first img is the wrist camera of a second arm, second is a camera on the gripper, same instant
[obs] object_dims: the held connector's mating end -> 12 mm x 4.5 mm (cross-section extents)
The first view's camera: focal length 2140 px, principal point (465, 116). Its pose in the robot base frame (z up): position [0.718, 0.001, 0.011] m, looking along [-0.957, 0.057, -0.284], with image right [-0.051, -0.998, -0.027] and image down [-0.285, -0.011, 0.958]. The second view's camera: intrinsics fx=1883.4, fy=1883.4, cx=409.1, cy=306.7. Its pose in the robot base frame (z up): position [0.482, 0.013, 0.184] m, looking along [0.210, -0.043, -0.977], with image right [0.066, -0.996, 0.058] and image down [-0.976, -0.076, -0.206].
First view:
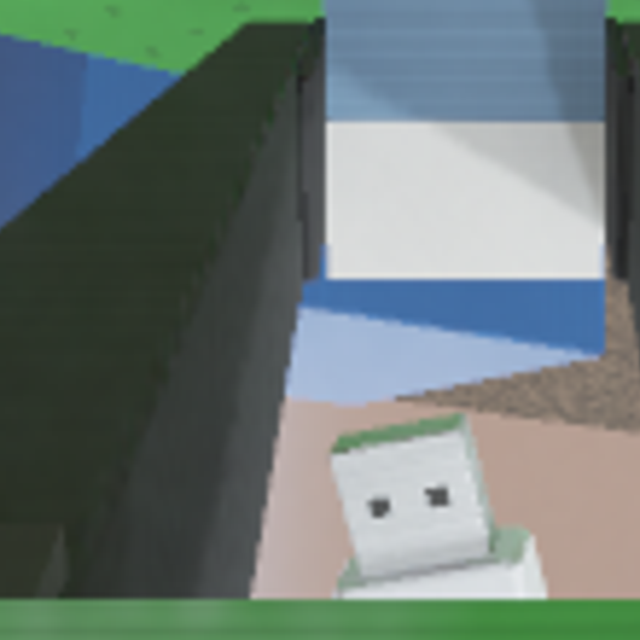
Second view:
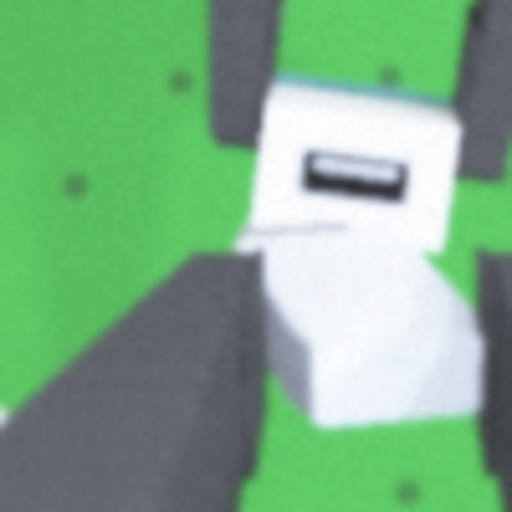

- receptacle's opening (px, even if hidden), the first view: (465, 256)
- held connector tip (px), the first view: (397, 432)
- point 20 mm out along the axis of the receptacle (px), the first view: (465, 482)
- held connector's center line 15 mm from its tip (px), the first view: (438, 588)
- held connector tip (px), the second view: (294, 241)
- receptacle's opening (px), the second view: (355, 177)
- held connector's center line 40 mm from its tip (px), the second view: (383, 359)
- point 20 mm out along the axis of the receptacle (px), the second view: (353, 214)
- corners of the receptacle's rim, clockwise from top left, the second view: (303, 148), (412, 162), (405, 206), (298, 191)
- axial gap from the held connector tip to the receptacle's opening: 17.1 mm
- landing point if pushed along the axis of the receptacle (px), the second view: (299, 208)
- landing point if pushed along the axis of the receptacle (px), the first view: (396, 243)

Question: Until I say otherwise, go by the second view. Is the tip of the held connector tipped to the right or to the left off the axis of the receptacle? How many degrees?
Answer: left, 13.7°

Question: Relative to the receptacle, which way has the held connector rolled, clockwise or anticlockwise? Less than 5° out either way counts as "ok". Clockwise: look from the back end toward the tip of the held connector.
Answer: anticlockwise

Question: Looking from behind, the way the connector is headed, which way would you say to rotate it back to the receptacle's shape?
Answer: Clockwise.

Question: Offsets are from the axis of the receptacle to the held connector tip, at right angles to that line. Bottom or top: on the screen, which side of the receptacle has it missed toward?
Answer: bottom

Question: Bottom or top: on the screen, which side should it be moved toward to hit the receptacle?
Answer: top

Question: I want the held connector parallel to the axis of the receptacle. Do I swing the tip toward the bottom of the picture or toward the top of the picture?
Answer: down

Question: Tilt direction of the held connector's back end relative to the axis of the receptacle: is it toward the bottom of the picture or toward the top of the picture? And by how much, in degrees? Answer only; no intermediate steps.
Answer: down, 2.2°

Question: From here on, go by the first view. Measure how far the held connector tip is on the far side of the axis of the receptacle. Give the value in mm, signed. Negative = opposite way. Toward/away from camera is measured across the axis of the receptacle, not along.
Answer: 4.6

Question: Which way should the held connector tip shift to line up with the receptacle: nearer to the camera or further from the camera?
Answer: nearer
